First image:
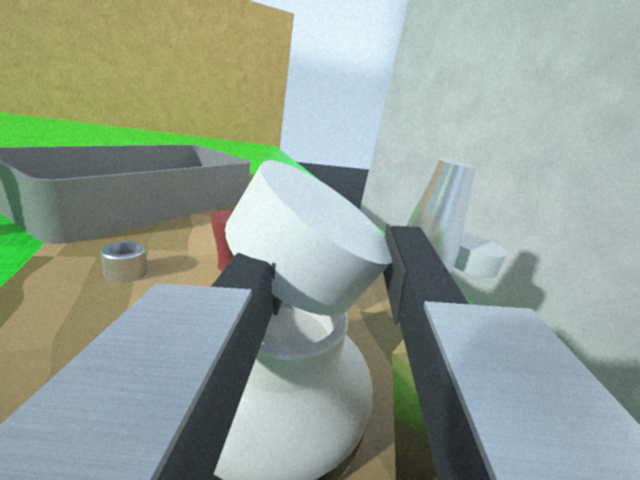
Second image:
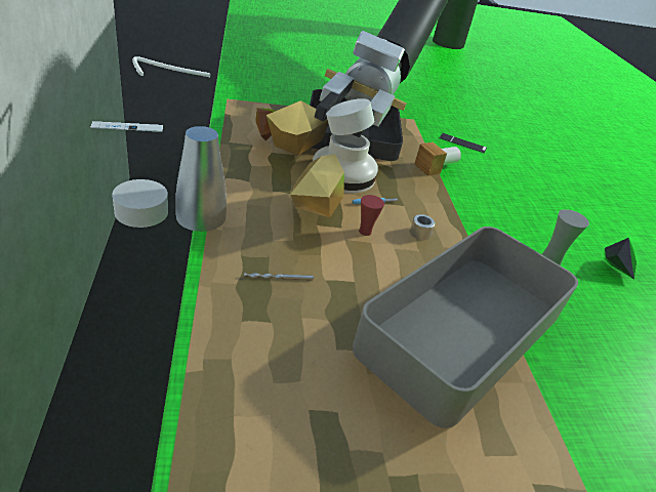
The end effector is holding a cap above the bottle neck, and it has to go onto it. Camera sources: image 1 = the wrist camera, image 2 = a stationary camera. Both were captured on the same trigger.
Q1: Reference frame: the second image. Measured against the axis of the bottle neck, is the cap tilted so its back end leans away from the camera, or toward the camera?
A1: Away
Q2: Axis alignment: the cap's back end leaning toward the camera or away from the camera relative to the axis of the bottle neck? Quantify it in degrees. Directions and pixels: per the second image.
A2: Away, 5 deg
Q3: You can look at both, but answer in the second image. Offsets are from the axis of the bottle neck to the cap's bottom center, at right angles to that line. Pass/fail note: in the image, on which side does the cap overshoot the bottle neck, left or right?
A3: Left
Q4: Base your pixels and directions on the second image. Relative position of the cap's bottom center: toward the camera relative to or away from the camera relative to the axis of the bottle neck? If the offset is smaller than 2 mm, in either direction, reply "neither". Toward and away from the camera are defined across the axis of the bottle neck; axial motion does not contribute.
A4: Toward
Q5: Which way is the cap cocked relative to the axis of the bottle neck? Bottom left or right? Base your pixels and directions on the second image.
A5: Right
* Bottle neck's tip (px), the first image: [286, 308]
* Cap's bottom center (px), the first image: [294, 258]
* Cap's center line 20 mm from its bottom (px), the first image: [325, 216]
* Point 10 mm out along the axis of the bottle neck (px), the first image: [289, 286]
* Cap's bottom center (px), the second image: [352, 126]
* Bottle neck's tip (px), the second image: [350, 139]
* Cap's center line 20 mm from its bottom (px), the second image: [348, 110]
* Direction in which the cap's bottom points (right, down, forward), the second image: [0.26, 0.83, 0.50]
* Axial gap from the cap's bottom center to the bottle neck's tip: 20.3 mm
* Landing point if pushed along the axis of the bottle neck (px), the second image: [349, 141]
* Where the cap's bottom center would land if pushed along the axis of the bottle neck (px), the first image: [287, 303]
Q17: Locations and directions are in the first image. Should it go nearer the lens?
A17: Yes
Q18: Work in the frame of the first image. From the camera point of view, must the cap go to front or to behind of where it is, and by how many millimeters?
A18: To front, 3.4 mm
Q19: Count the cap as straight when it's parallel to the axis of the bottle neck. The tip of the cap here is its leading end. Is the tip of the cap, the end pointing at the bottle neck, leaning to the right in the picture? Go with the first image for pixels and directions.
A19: No
